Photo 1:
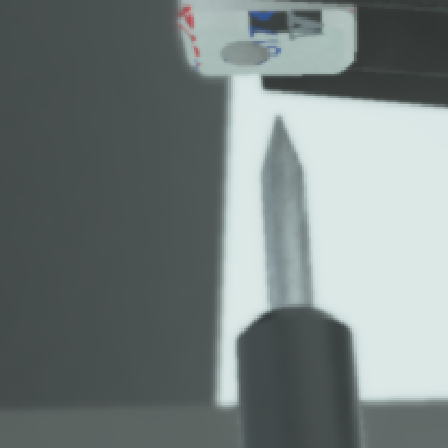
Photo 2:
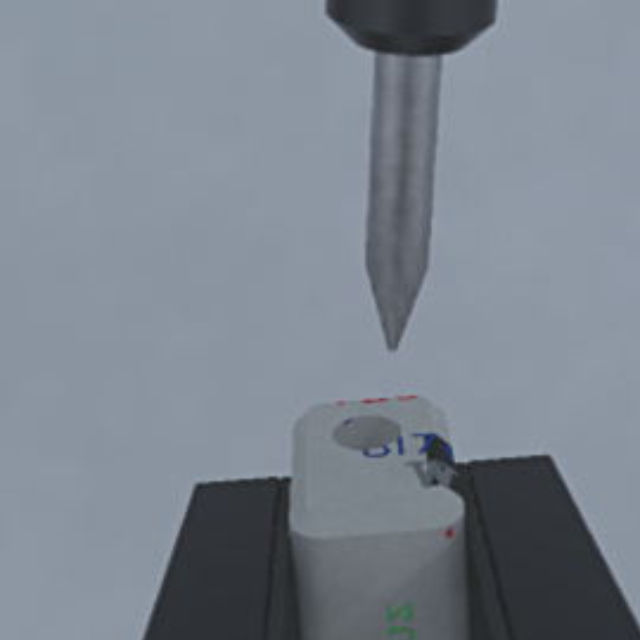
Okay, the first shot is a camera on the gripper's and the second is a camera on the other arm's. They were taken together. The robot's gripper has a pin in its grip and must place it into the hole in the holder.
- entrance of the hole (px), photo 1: (244, 54)
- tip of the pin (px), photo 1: (278, 115)
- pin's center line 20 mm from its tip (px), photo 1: (289, 275)
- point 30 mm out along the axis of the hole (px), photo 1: (242, 296)
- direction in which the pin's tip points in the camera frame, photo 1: [-0.08, -0.91, 0.41]
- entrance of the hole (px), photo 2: (366, 432)
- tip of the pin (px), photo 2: (392, 349)
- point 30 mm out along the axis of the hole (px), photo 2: (339, 89)
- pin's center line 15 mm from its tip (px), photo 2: (401, 174)
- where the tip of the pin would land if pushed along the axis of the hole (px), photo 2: (399, 454)
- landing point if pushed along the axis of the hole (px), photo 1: (278, 42)

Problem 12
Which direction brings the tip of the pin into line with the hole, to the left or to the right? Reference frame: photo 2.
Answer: left

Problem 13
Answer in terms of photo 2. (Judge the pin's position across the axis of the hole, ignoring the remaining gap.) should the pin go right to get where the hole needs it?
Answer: no

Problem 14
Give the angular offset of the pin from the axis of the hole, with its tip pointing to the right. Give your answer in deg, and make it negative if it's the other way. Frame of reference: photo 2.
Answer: -6

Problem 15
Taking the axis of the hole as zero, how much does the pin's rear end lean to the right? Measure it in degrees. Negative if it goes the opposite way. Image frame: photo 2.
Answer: 6

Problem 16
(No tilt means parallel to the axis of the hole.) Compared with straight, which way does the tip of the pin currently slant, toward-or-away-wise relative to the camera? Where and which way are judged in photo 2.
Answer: Away from the camera

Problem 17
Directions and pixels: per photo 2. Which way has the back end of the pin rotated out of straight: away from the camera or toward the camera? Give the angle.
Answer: Toward the camera, 4°

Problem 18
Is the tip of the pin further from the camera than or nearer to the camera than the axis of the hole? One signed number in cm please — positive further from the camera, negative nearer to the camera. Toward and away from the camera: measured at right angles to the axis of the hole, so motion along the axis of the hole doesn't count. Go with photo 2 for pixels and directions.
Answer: -0.4

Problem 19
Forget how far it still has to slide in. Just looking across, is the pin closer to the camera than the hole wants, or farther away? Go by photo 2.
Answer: closer

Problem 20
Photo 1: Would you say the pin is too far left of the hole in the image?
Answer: No

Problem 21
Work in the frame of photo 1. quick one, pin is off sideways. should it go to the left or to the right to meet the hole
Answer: to the left
